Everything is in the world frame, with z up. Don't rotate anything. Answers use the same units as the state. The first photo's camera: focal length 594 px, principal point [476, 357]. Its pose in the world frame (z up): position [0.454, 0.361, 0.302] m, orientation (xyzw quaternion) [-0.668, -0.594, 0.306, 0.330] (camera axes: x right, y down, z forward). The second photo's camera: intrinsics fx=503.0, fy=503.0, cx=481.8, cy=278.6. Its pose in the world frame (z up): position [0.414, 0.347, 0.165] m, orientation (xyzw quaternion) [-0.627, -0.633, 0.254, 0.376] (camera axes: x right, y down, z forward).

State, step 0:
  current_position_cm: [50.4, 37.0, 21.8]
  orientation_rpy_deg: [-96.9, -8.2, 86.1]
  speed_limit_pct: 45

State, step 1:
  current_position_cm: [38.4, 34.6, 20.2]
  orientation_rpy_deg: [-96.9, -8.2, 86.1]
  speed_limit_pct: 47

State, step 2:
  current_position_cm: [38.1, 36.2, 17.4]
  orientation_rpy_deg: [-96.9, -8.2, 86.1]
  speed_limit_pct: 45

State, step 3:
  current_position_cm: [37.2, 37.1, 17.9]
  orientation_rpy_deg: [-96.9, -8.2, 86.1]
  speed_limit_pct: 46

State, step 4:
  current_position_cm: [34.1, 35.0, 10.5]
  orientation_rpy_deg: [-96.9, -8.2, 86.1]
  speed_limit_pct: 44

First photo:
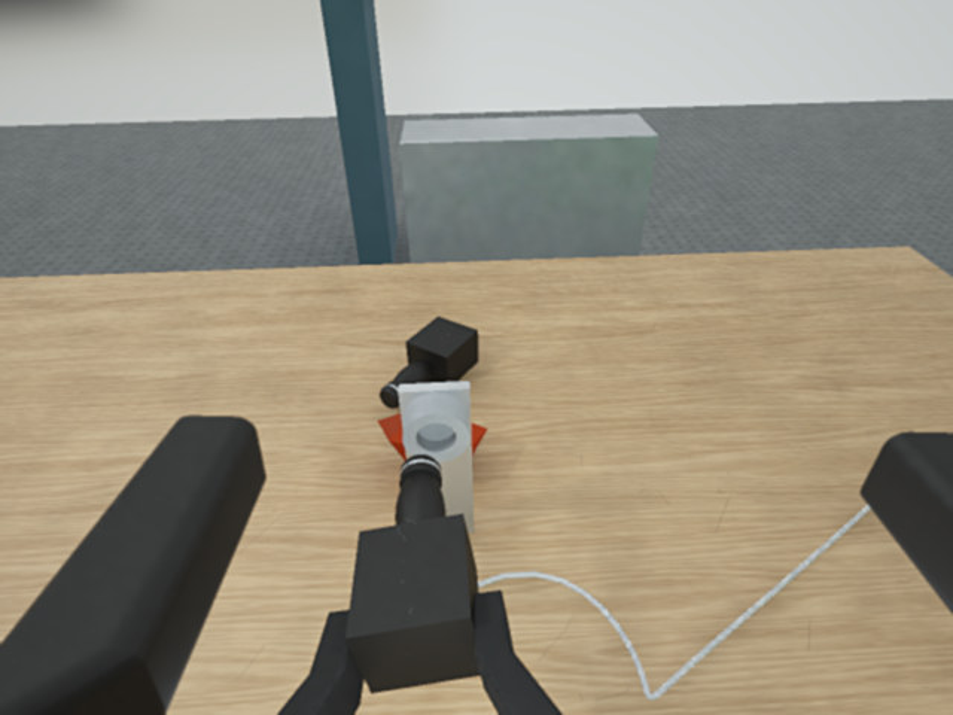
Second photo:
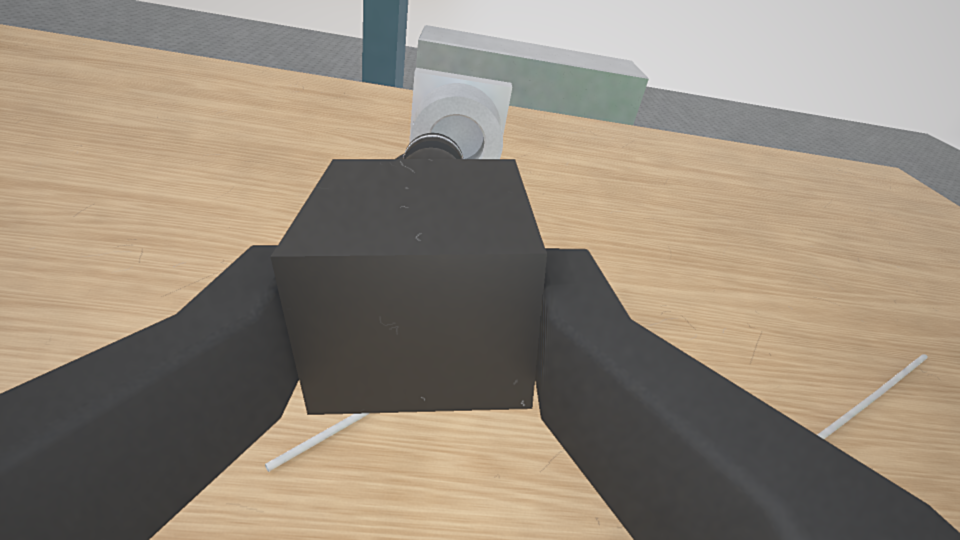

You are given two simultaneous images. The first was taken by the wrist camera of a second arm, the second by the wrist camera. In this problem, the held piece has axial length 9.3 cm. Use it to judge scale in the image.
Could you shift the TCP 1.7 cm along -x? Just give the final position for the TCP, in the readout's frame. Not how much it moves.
[32.4, 35.0, 10.5]

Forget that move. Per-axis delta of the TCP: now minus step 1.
[-4.3, 0.4, -9.7]

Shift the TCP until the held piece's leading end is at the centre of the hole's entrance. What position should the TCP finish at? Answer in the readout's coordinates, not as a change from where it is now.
[32.2, 35.8, 10.4]
